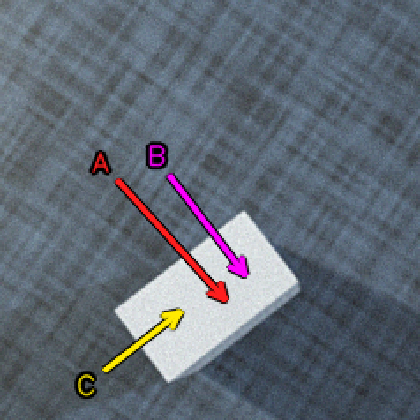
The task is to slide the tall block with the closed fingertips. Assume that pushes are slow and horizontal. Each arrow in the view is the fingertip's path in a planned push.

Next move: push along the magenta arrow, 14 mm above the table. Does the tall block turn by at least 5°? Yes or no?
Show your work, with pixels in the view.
The push goes from (170, 176) to (244, 274).
In the view, it goes mostly down.
The center of mass is at (218, 299). Projected to the push's height, it's at (225, 301).
The push's line passes right of the center of mass.
Pushing down, right of the center of mass, turns it clockwise.
Answer: Yes
